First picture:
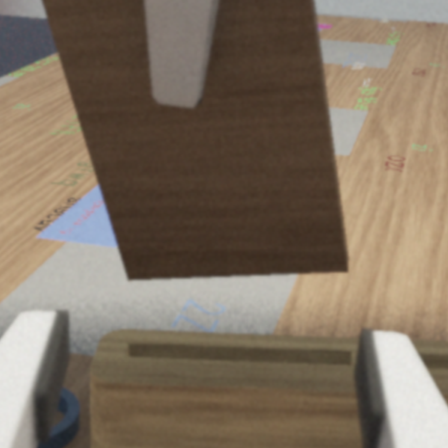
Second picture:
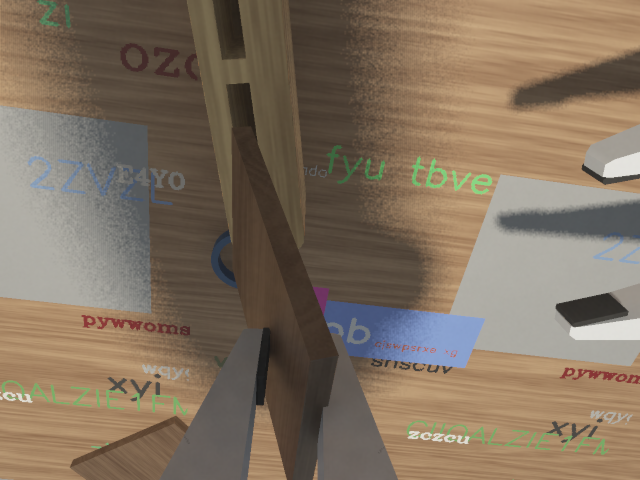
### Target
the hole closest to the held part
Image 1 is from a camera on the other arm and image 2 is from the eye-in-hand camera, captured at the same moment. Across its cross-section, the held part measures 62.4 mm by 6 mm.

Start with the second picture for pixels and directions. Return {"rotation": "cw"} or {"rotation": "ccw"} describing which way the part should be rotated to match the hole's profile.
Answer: {"rotation": "ccw"}
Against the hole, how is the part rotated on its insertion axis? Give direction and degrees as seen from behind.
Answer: Clockwise 8°
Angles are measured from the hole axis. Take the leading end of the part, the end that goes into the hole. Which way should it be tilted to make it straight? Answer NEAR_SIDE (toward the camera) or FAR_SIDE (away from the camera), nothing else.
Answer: FAR_SIDE
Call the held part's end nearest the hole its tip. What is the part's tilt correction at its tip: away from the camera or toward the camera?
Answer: The tip needs 6° away from the camera.
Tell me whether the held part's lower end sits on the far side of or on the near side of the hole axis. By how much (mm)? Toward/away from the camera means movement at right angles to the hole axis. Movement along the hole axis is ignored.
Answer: 2.0 mm to the far side
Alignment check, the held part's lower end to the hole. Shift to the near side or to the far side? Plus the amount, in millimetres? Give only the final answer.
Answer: 2.0 mm to the near side
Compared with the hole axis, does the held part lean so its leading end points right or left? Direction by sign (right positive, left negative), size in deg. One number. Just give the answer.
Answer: -19
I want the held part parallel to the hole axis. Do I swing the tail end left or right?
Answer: left
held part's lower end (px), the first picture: (237, 270)
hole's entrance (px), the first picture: (240, 353)
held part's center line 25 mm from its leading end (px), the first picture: (221, 198)
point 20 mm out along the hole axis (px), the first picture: (242, 289)
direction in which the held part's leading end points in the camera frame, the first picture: [0.15, 0.82, 0.56]
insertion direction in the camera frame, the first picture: [-0.05, 0.95, 0.31]
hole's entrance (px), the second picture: (250, 167)
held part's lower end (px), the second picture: (240, 204)
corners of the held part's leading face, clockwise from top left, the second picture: (231, 127), (250, 125), (248, 266), (232, 268)
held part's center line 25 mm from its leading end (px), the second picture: (255, 254)
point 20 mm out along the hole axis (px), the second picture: (244, 192)
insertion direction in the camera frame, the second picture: [0.00, -0.55, 0.83]
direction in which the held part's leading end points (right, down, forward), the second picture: [-0.29, -0.67, 0.68]
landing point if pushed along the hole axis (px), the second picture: (248, 171)
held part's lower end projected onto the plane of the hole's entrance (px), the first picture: (233, 351)
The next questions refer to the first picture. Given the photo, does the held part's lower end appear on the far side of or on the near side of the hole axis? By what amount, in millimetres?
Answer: 0.9 mm to the far side
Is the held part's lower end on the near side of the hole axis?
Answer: no
